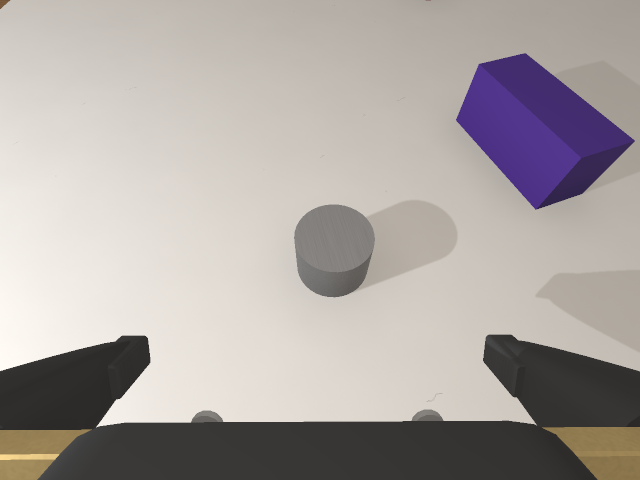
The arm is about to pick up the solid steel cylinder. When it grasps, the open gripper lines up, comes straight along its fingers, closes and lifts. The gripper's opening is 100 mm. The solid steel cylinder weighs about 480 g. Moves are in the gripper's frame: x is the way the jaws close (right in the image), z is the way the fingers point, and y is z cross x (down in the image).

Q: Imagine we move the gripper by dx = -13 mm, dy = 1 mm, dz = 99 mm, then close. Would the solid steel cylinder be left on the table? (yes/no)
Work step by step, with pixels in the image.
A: Open fingertips: (208, 261) and (381, 260)
Their height above the table: 29 mm
Way in: clear.
The fingers overlap it by 12 mm from their tips.
They only catch its edge, so the first finger pushes it aside.
Answer: yes

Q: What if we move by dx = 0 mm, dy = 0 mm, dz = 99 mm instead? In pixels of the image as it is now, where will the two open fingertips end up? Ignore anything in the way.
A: (231, 259) and (403, 258)

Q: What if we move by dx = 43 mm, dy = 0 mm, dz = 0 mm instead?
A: (294, 348) and (626, 347)
